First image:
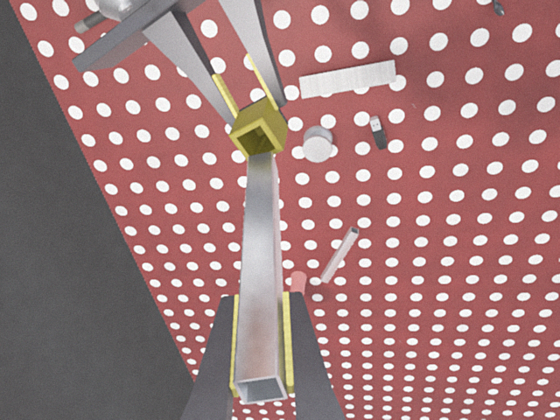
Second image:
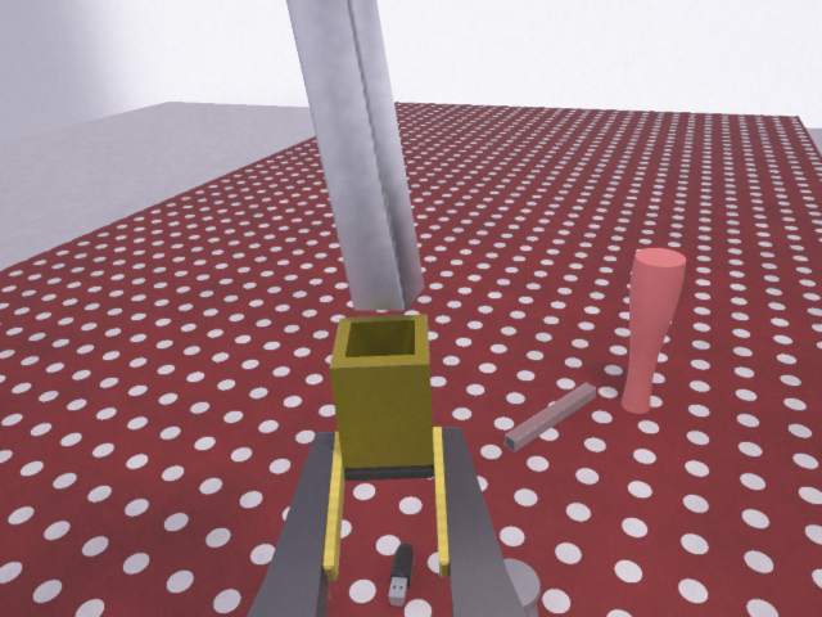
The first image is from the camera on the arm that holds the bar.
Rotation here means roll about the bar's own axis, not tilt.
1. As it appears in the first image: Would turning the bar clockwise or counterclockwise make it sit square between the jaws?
Clockwise
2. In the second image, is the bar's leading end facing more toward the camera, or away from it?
Away
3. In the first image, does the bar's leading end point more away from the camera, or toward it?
Away
